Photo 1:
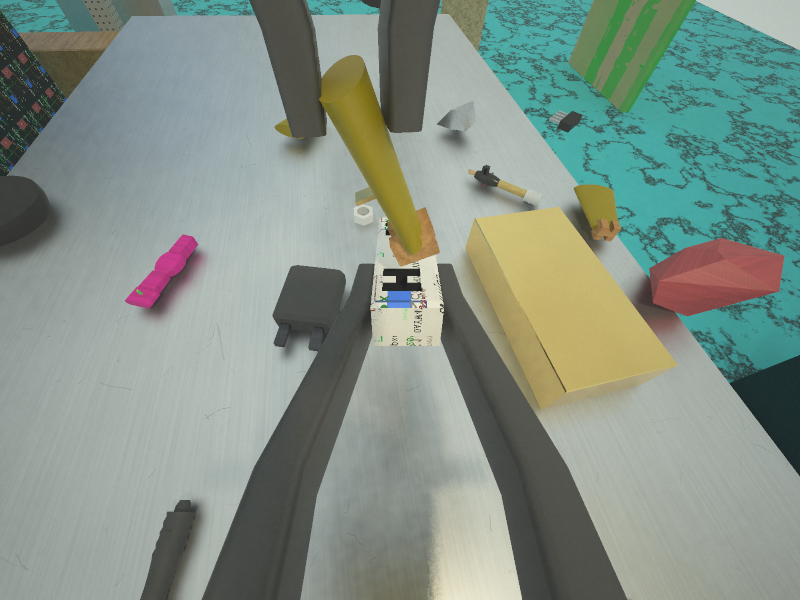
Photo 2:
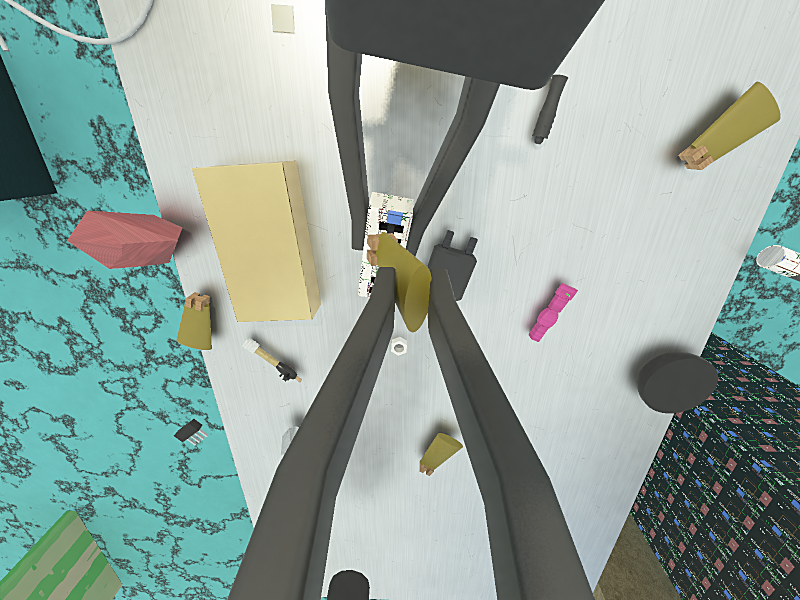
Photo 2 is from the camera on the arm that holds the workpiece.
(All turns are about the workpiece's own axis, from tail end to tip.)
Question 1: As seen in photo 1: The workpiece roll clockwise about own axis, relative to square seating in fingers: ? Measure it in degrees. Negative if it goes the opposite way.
+4
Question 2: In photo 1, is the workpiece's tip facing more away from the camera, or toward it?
Away
